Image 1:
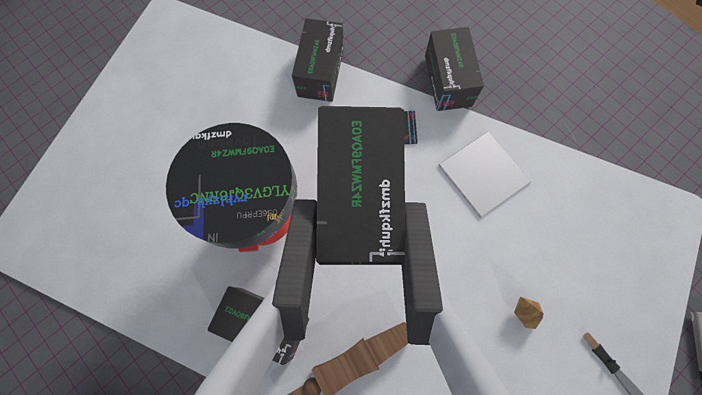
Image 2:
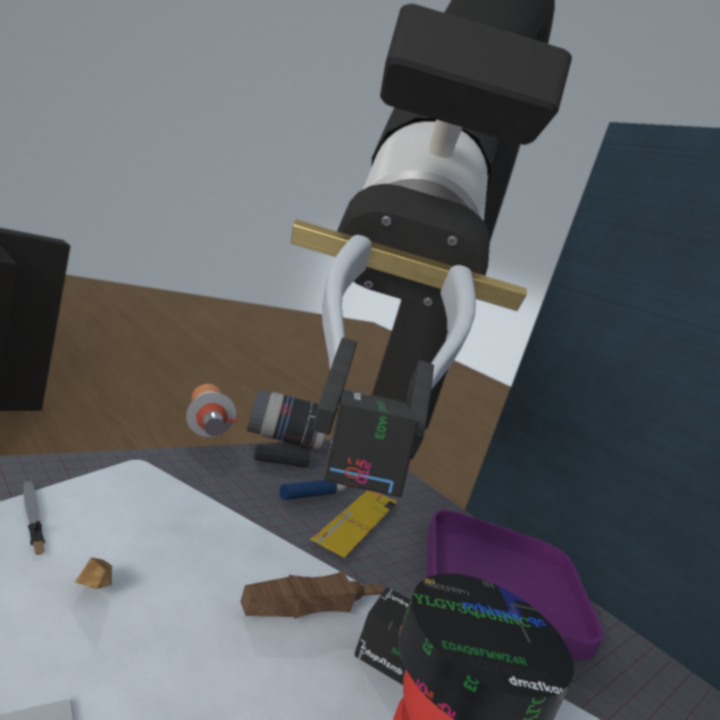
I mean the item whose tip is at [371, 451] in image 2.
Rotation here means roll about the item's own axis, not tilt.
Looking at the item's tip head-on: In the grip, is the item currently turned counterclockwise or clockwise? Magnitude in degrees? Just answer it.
counterclockwise, 3.9 degrees
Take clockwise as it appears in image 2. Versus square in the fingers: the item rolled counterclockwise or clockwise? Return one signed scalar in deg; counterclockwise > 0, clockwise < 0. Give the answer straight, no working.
3.9
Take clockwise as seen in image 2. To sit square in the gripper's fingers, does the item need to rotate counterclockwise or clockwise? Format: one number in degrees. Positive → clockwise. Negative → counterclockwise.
3.9
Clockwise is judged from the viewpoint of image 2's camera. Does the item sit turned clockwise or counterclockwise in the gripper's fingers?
counterclockwise
